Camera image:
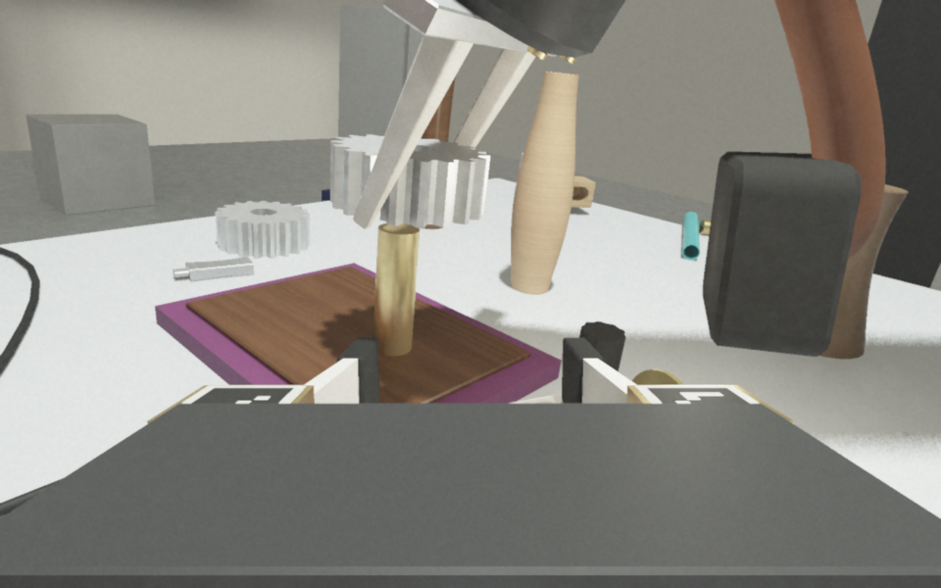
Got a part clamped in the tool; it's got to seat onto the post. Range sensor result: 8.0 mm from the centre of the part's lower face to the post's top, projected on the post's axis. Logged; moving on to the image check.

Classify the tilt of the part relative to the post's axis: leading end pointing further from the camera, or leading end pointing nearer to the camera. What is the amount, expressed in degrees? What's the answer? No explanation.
0°

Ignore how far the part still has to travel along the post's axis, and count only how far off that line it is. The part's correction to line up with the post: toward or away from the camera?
Away

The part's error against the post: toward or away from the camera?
Toward

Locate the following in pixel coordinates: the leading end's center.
(408,206)

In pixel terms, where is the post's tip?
(399,228)

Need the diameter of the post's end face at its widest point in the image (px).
42

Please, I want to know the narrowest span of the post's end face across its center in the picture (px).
12

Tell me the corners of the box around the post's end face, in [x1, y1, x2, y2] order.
[378, 222, 419, 234]

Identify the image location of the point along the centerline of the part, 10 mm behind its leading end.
(410,174)

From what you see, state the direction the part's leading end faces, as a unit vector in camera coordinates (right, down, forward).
[-0.10, 0.92, 0.37]

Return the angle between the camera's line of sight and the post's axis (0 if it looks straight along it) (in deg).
74

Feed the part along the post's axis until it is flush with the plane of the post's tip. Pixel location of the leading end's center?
(406,230)

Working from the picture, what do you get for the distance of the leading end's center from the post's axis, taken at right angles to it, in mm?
3.3
